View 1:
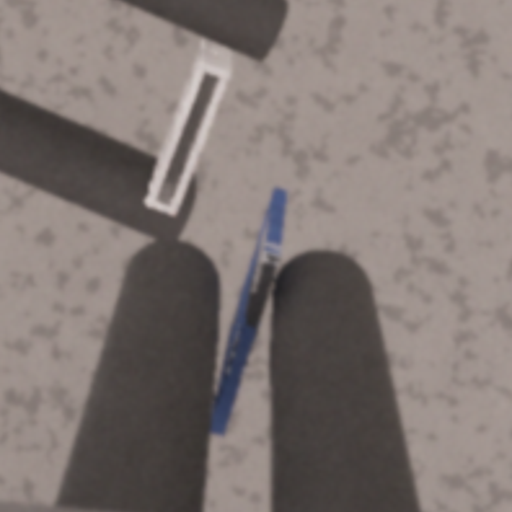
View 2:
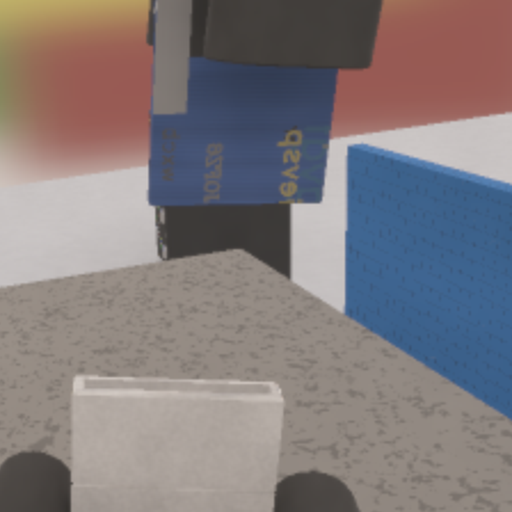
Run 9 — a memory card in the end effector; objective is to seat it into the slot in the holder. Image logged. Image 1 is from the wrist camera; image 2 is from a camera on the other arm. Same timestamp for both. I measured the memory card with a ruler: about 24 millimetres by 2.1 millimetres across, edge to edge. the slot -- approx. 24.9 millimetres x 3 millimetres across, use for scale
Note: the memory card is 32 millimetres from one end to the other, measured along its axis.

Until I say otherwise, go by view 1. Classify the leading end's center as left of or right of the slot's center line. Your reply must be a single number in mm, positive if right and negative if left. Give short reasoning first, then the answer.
Leading end at (258, 260), slot at (187, 140)
Gap along the axis ≈ 21.5 mm
Pushed straight in, it lands at (256, 213)
Its miss has a component of 74.0 px right
Scale that way ≈ 5.83 px/mm
Offset = 74.0 / 5.83 = 12.7 mm
Answer: 12.7

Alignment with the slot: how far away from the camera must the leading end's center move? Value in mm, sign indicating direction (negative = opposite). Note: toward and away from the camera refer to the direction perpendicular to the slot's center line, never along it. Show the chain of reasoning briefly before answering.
View 1: leading end at (258, 260), slot at (187, 140)
View 2: leading end at (233, 202), slot at (176, 386)
Let g be the gap along the axis, d the offset away from view 1's camera, and s the offset to the right in view 1
s ≈ 12.7 mm
In view 1 it looks 15.7 mm out along the axis: 0.27 g + 0.95 d - 0.13 s = 15.7
In view 2 it looks 26.3 mm out along the axis: 0.91 g + 0.15 d + 0.39 s = 26.3
Solving: g = 21.5 mm, d = 12.2 mm
Answer: -12.2

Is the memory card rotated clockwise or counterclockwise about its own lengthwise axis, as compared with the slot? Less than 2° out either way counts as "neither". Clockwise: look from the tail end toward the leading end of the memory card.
counterclockwise

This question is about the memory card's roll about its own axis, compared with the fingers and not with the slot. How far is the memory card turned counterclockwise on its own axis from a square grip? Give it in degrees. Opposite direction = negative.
-14
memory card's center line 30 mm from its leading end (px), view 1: (244, 343)
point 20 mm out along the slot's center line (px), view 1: (180, 174)
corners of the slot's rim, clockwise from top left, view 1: (204, 71), (221, 77), (170, 207), (154, 201)
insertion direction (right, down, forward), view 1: [0.14, -0.19, 0.97]
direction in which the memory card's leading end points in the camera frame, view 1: [0.21, -0.16, 0.97]
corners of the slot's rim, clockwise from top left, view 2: (83, 378), (269, 384), (273, 394), (82, 388)
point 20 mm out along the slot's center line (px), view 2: (183, 242)
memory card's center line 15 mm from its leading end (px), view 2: (242, 94)
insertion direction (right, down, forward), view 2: [0.01, 0.94, 0.35]
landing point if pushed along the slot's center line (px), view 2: (223, 343)
